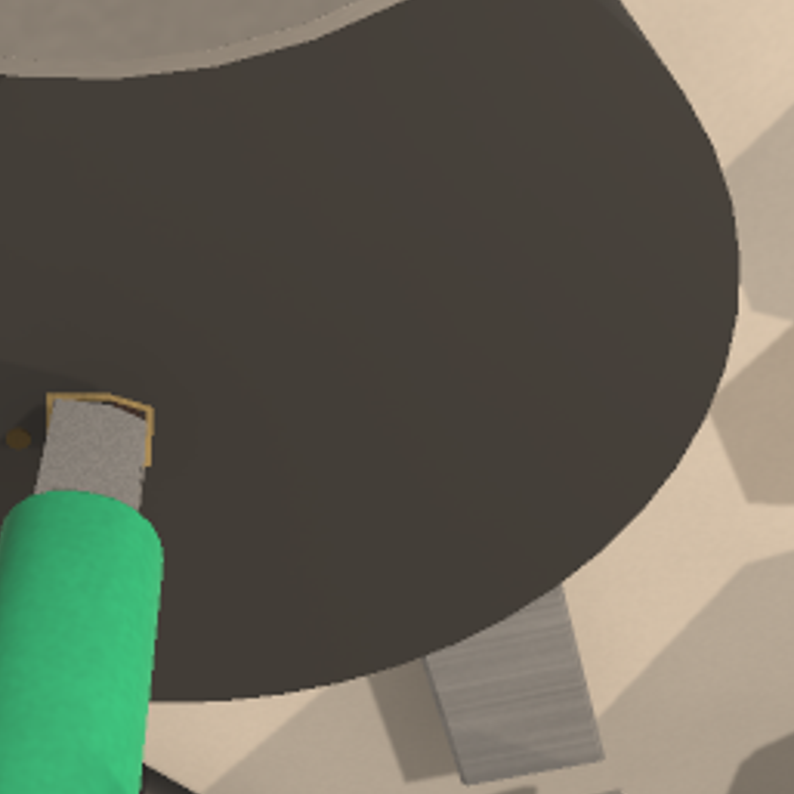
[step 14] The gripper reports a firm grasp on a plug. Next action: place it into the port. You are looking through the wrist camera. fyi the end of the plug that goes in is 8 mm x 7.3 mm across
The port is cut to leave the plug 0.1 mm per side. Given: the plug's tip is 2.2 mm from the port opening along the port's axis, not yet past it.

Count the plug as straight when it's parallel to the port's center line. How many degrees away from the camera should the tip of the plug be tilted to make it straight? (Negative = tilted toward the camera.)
-5°
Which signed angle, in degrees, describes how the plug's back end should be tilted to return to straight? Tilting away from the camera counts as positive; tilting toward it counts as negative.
+5°
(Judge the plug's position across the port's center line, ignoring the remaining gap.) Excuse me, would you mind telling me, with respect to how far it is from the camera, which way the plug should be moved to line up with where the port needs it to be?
Farther from the camera
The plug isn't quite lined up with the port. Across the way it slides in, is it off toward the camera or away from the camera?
toward
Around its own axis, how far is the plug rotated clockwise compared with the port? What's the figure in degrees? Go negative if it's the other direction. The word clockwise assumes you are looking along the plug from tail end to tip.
1
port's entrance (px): [98, 436]
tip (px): [99, 441]
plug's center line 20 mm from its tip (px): [67, 633]
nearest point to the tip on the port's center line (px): [100, 456]
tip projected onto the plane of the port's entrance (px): [98, 421]
